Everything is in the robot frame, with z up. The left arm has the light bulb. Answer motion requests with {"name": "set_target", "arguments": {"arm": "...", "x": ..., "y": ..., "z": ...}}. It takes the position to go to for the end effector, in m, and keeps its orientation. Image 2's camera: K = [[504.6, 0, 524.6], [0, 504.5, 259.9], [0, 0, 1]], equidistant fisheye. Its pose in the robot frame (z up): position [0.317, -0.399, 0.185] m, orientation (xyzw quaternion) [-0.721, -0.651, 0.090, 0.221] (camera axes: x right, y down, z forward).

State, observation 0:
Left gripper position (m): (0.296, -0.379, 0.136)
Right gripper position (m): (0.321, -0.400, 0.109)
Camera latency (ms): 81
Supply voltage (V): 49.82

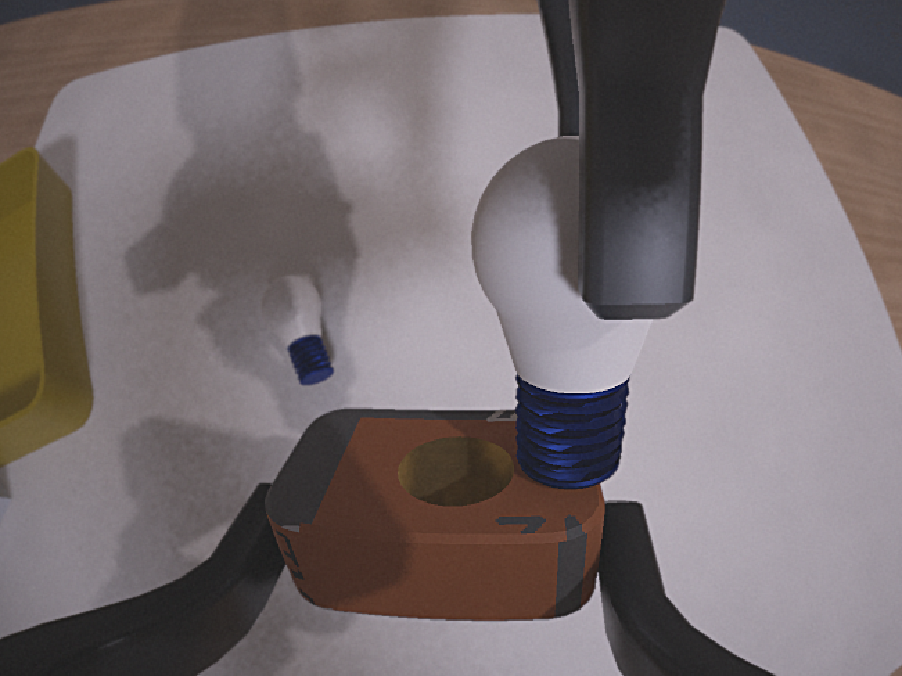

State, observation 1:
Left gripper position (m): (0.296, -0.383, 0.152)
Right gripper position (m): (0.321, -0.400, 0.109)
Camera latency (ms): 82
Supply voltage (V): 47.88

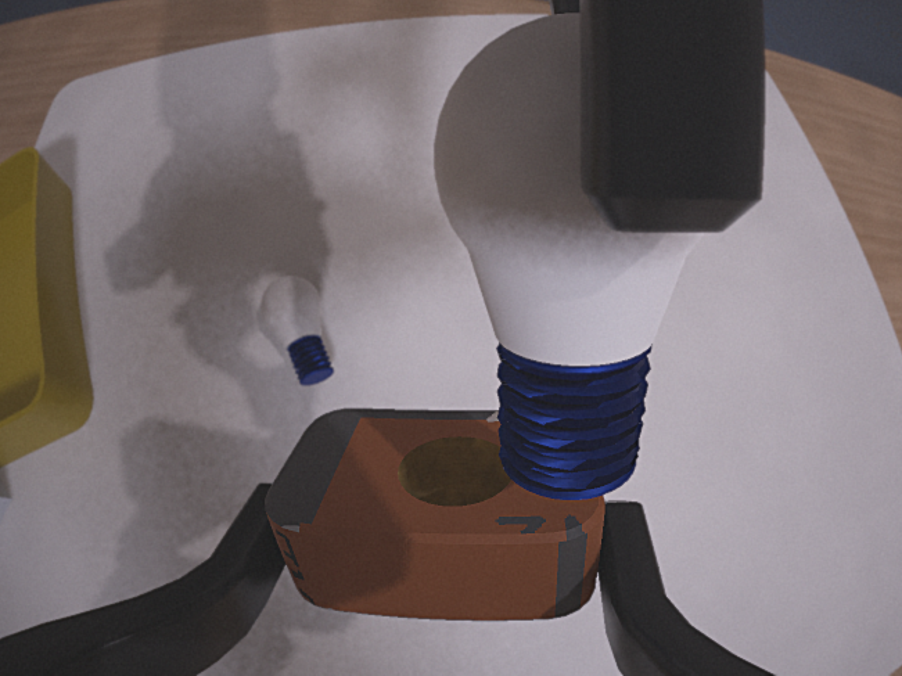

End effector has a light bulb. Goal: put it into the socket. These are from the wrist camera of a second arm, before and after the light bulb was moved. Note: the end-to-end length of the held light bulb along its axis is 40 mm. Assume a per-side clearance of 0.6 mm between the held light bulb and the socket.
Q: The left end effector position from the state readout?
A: (0.296, -0.383, 0.152)
